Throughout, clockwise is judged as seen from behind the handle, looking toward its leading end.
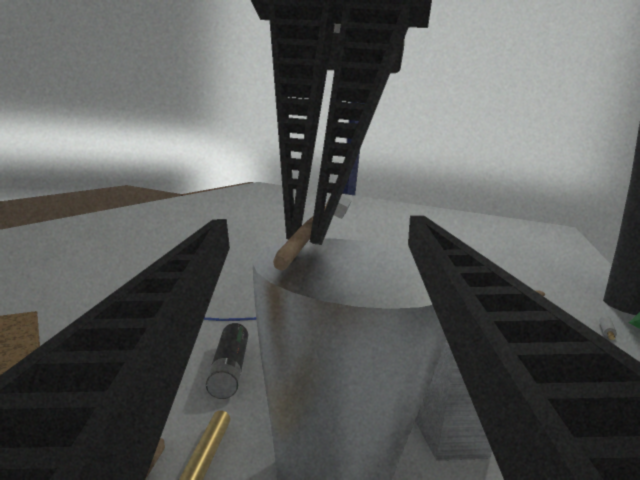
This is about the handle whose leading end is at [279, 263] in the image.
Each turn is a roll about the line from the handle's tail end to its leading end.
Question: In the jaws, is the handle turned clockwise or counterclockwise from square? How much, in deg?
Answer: counterclockwise, 18°
